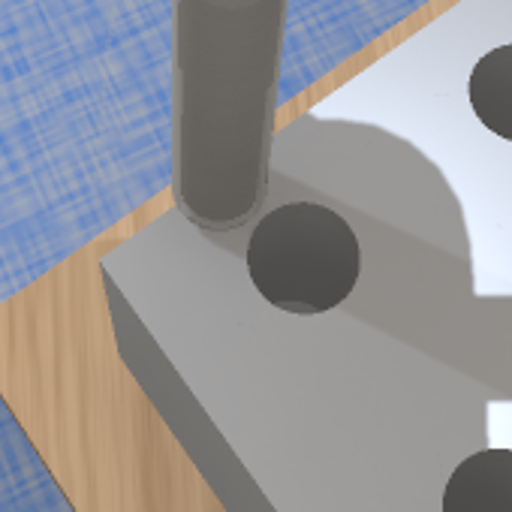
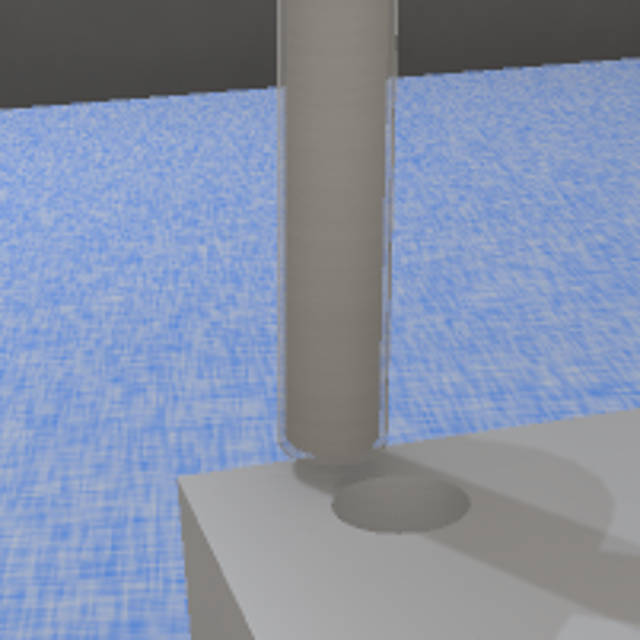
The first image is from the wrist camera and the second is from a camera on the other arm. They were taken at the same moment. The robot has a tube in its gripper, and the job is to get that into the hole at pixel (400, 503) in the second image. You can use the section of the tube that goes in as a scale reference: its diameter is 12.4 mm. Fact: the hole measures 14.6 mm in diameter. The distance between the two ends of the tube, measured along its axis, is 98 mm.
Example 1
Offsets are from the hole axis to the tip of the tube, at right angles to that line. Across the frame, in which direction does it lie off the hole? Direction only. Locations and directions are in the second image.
left
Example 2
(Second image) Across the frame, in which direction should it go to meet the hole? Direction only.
right
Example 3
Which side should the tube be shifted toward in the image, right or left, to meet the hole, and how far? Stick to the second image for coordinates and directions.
Right, 7.3 mm
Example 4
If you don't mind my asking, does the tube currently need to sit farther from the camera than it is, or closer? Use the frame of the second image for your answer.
closer
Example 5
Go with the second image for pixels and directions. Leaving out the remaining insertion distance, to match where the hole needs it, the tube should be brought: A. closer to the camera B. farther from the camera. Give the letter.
A
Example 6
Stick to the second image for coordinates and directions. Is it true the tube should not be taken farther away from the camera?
Yes
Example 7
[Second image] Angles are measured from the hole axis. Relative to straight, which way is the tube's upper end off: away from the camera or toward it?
Its upper end is off away from the camera.
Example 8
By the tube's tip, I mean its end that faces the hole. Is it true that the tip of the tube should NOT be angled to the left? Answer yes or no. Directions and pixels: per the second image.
yes
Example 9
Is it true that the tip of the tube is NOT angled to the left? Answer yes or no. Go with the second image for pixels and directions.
no
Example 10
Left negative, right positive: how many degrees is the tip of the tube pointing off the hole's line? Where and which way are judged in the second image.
-3°
